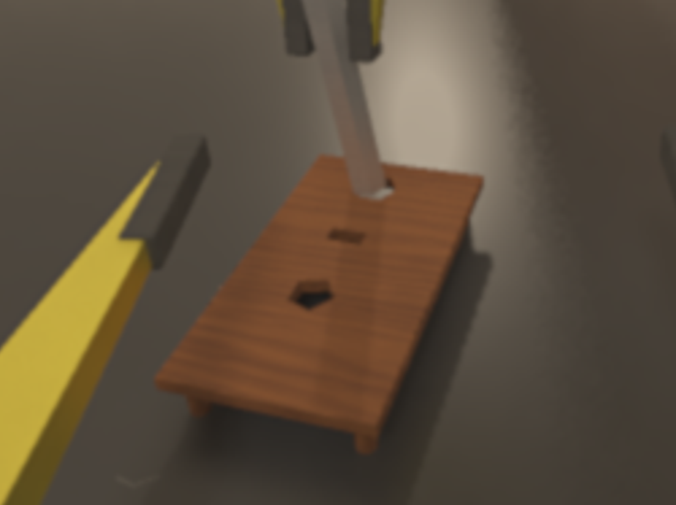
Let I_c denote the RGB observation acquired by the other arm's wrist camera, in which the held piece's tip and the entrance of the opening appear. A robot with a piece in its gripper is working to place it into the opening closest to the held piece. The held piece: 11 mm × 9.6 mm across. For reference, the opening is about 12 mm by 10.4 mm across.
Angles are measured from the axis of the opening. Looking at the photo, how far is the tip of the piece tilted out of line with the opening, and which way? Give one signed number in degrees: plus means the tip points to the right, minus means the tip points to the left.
6°
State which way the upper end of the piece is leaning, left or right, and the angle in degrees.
Left, 6 degrees
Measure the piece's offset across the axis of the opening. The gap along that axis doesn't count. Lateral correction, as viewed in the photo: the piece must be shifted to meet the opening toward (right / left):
Right
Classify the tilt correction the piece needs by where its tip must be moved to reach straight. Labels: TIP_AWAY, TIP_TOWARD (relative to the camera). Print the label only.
TIP_TOWARD
